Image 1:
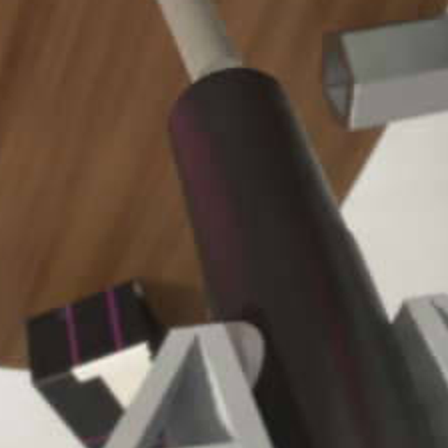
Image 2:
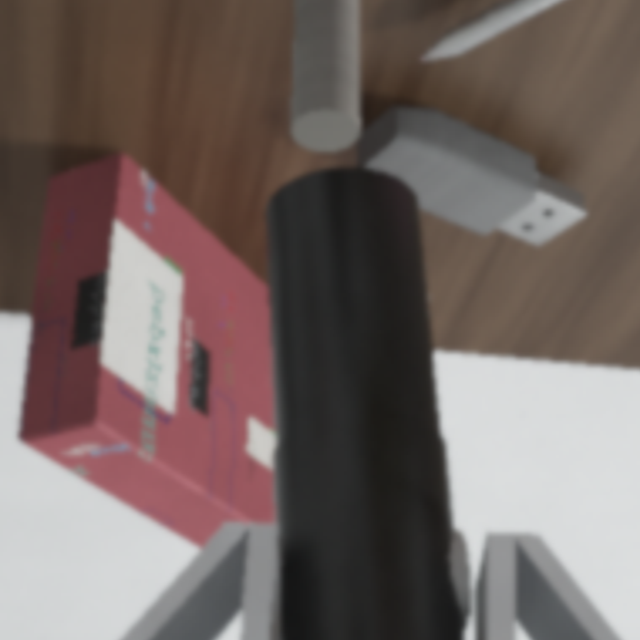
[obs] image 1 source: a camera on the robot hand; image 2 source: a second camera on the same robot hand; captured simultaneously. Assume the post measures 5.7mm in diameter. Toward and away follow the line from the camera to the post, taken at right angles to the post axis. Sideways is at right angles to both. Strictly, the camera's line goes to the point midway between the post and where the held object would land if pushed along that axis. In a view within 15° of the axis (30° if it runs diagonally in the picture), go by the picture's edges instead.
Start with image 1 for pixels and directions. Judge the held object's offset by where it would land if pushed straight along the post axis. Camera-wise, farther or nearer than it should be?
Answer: Nearer

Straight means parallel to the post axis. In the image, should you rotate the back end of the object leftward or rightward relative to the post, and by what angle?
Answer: Rightward, 2°

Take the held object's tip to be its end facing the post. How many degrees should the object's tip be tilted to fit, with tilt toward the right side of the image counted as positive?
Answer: -2°

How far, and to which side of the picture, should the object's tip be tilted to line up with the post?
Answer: 2° to the left

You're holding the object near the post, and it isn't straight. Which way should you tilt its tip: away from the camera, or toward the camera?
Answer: toward

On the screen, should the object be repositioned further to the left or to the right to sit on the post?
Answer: It should be repositioned further to the right.
